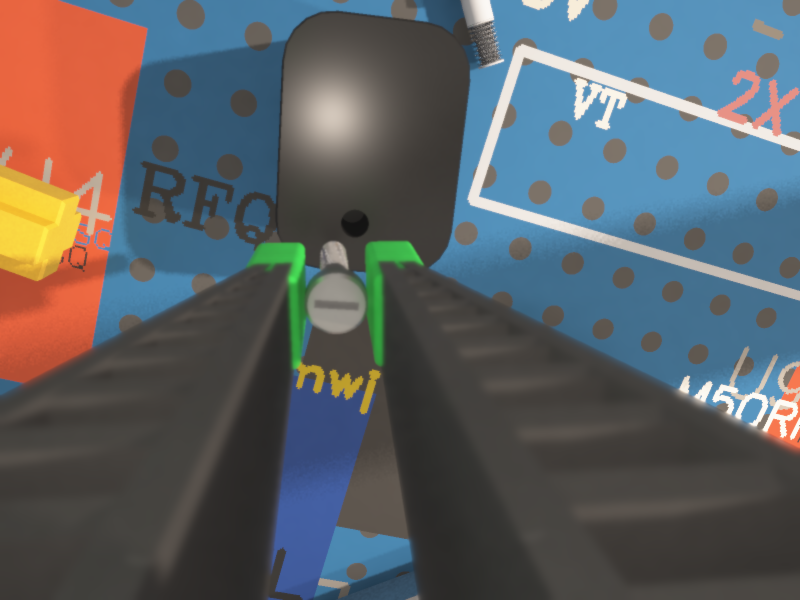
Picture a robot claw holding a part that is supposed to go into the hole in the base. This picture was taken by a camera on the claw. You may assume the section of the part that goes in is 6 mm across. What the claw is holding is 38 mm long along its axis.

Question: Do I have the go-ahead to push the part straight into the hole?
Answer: Not yet. Shift the part 6 mm right and 5 mm up in the image. Then guide it straight in.
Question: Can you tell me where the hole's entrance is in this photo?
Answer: (354, 223)
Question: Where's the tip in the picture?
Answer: (333, 253)
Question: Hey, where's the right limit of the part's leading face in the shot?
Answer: (345, 252)
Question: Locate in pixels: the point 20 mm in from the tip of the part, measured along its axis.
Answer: (334, 276)
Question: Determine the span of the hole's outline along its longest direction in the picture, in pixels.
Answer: 28
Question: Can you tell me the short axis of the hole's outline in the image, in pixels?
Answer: 28
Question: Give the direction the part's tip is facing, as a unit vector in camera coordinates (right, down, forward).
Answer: [-0.12, -0.32, 0.94]
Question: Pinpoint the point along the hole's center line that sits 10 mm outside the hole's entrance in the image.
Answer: (356, 230)
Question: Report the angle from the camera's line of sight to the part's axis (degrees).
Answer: 14
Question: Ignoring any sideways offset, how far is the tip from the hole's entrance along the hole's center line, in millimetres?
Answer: Unclear when looking along the axis: roughly 4 to 21 mm. A look from the side would settle it.
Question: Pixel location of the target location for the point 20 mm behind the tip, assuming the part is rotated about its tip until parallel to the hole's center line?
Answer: (333, 273)
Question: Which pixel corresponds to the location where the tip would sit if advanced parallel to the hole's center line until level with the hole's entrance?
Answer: (333, 242)
